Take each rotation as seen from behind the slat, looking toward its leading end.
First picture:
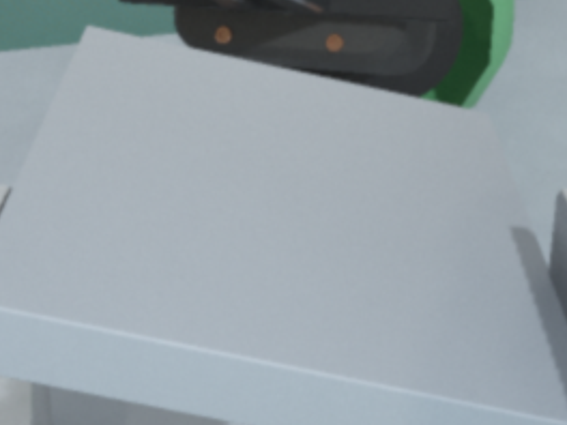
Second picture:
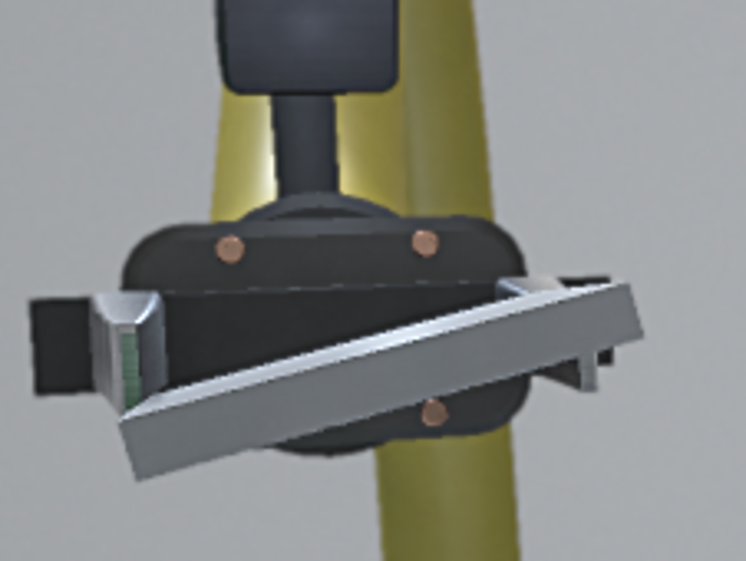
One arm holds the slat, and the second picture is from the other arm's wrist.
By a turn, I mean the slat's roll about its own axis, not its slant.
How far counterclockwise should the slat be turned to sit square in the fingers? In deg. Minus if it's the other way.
13
